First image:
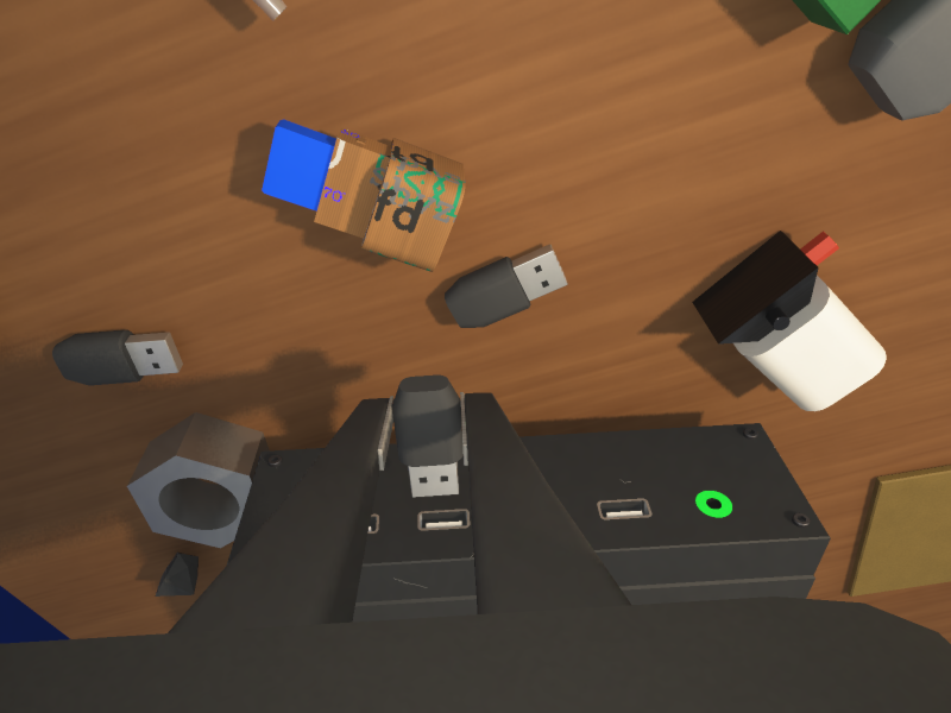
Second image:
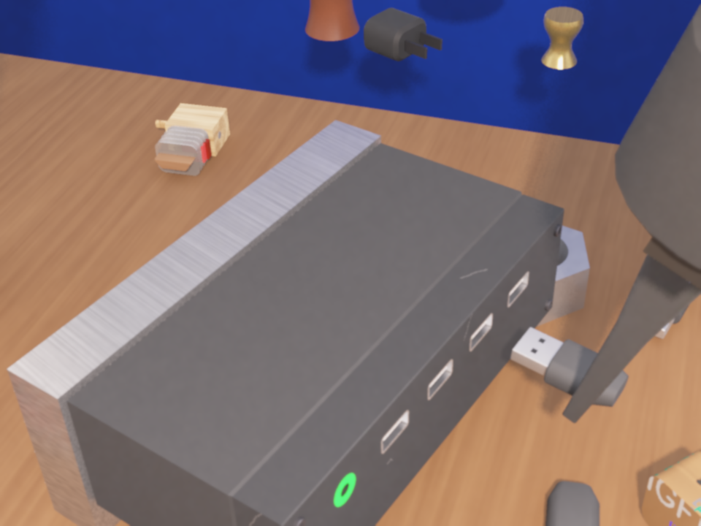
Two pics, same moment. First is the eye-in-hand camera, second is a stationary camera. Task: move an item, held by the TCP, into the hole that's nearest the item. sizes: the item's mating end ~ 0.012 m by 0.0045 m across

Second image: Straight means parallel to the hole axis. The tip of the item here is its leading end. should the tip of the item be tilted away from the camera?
yes
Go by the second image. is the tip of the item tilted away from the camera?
no
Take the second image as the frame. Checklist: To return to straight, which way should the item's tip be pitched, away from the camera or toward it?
The tip should be pitched 4° away from the camera.
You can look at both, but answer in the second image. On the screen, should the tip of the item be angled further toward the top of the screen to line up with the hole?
No
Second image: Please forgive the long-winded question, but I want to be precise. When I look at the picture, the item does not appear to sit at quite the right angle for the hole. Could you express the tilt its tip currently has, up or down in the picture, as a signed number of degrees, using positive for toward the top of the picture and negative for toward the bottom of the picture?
+3°
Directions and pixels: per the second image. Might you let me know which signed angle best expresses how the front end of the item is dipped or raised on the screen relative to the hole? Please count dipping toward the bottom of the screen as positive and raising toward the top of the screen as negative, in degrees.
-3°
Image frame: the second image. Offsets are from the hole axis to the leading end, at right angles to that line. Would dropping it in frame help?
Yes
